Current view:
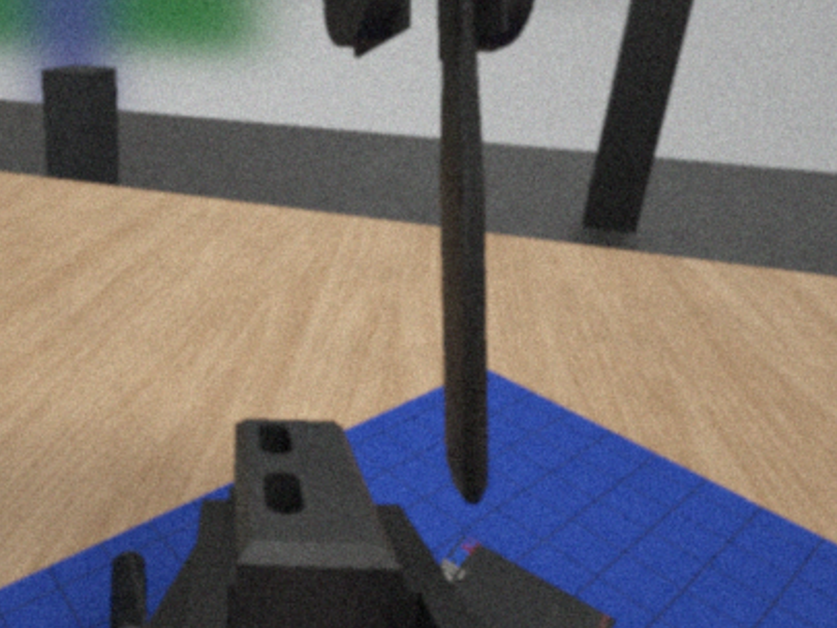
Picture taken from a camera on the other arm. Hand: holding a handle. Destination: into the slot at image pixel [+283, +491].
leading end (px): (466, 493)
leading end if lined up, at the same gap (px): (283, 482)
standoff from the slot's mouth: 1.6 mm
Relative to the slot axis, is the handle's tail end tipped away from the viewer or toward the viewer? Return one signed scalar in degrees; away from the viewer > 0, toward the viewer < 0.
-1
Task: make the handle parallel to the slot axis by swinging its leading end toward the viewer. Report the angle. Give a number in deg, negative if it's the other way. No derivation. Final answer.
+1
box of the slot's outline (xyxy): [263, 471, 304, 514]
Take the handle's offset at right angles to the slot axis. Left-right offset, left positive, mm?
-29.7 mm
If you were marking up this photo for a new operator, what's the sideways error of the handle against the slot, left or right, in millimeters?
Right, 29.7 mm
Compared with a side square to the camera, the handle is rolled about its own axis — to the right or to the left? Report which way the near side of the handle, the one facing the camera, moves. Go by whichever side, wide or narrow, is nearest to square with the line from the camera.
right
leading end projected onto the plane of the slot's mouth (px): (466, 502)
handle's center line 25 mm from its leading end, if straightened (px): (476, 345)
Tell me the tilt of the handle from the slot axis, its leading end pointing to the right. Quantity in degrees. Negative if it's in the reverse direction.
+4
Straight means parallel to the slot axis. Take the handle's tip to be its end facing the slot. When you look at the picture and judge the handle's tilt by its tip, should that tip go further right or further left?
The tip should go further left.
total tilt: 5°
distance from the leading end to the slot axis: 30.1 mm
